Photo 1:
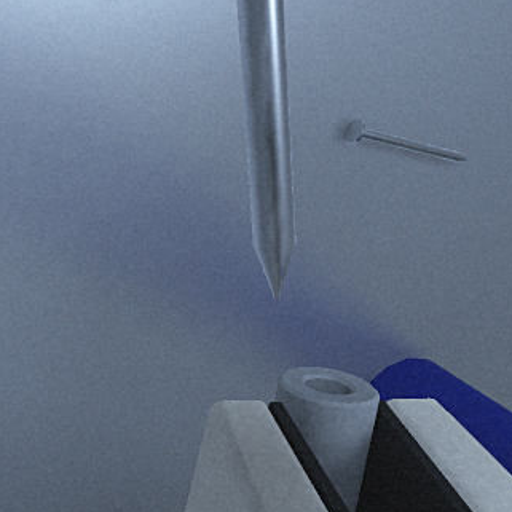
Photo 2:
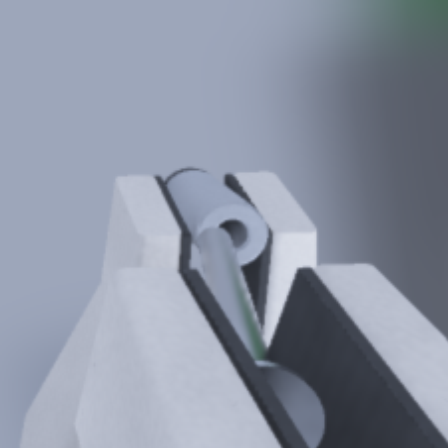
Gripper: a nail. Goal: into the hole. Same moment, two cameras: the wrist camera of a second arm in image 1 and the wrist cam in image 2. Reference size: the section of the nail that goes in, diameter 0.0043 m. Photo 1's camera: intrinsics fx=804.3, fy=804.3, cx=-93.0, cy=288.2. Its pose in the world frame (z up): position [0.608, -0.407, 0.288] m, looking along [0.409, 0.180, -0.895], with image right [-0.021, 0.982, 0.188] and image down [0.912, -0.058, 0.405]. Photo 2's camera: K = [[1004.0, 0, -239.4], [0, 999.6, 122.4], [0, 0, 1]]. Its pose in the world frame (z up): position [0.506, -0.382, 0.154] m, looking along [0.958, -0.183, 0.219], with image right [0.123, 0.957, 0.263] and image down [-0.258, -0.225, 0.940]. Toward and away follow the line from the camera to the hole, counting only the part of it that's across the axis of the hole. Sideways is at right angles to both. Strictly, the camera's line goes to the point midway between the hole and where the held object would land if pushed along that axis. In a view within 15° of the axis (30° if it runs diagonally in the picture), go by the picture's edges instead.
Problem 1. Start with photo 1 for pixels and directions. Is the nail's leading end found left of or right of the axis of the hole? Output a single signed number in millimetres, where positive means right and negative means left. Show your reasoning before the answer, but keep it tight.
Tip at [277, 297], hole at [328, 384]
Gap along the axis ≈ 9.0 mm
Pushed straight in, it lands at [265, 370]
Its miss has a component of 64.3 px left
Scale that way ≈ 9.82 px/mm
Offset = 64.3 / 9.82 = 6.5 mm
Final answer: -6.5
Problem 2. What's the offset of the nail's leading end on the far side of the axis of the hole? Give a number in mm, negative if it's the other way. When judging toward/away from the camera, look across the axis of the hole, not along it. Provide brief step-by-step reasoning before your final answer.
Photo 1: tip at [277, 297], hole at [328, 384]
Photo 2: tip at [210, 229], hole at [232, 234]
Let g be the gap along the axis, d the offset away from photo 1's camera, and s the offset to the right in photo 1
s ≈ -6.5 mm
In photo 1 it looks 8.4 mm out along the axis: 0.92 g + 0.38 d + 0.01 s = 8.4
In photo 2 it looks 1.5 mm across the axis (down is positive): -0.96 d - 0.29 s = 1.5
Solving: g = 9.0 mm, d = 0.4 mm
Final answer: +0.4
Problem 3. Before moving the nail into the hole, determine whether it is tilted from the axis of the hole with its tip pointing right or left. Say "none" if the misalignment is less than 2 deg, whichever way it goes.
Right
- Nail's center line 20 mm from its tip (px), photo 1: [267, 119]
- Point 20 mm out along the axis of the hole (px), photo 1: [361, 208]
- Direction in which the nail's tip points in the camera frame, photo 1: [0.20, 0.93, 0.31]
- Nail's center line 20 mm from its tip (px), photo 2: [222, 272]
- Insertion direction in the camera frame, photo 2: [0.15, -0.17, 0.97]
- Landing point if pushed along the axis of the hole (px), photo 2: [193, 213]
